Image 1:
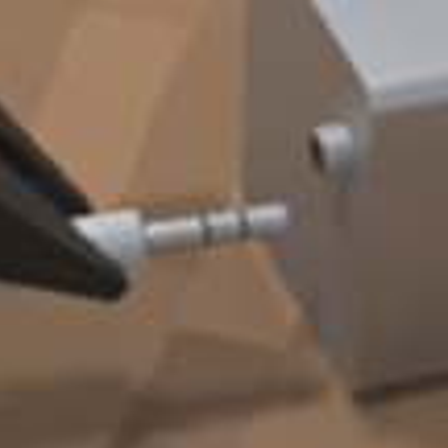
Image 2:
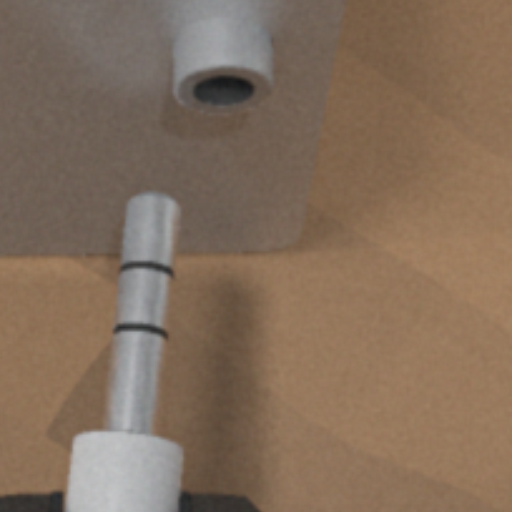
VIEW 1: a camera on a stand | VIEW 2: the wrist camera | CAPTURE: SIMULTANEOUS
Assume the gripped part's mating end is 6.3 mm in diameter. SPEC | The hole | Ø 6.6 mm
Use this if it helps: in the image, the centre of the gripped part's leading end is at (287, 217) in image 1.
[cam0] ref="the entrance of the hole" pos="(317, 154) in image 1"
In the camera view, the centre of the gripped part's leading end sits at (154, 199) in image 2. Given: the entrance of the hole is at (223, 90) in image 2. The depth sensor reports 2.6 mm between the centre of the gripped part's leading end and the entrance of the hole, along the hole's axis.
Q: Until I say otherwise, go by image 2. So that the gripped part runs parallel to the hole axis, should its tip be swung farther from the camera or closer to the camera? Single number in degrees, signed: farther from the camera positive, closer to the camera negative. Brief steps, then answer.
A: If it were straight, the gripped part would be seen about 65° from end-on
It's seen about 67° from end-on
Its rear end leans 67 - 65 = 2° farther from the camera, so its tip points closer to the camera
Final answer: 2
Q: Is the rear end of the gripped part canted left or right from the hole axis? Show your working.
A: Tip at (154, 199)
30 mm back along its center line: (128, 445)
If it were straight, that would be at (156, 445)
The difference has a component of 28.6 px left
At about 8.95 px/mm, that's 28.6 / 8.95 = 3.2 mm
Its rear end leans asin(3.2 / 30) = 6° that way, so its tip points right
Final answer: Left
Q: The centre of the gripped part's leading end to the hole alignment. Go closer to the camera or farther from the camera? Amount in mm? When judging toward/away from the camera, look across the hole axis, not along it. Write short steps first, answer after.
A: Image 2: tip at (154, 199), hole at (223, 90)
Image 1: tip at (287, 217), hole at (317, 154)
Let g be the gap along the axis, d the offset away from image 2's camera, and s the offset to the right in image 2
s ≈ -7.8 mm
In image 2 it looks 12.4 mm out along the axis: 0.87 g + 0.49 d + 0.01 s = 12.4
In image 1 it looks 11.1 mm across the axis (down is positive): 0.76 d + 0.64 s = 11.1
Solving: g = 2.4 mm, d = 21.2 mm
Final answer: 21.2 mm closer
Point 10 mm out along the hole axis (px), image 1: (268, 164)
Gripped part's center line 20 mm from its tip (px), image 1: (189, 233)
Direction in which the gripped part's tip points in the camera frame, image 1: [0.96, -0.16, 0.22]
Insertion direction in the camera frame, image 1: [0.93, -0.21, 0.30]
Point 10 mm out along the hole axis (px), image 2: (226, 177)
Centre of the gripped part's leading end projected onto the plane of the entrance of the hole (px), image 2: (154, 180)
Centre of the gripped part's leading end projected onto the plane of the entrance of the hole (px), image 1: (299, 215)
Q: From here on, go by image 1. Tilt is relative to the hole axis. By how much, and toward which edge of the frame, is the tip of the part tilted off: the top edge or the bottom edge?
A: 3° toward the bottom edge
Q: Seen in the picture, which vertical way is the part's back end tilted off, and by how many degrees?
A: Up, 3°
